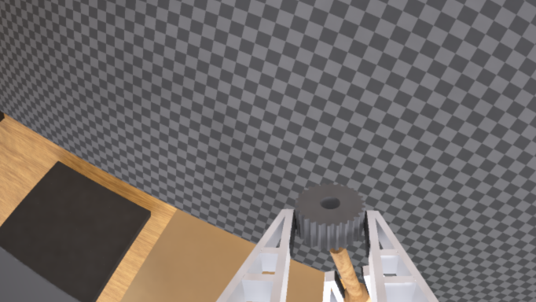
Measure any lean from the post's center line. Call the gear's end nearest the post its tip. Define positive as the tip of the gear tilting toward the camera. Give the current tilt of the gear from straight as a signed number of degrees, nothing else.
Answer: 7.0
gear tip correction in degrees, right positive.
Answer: 16.8
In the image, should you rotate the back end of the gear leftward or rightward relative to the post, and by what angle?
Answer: Leftward, 16.8°
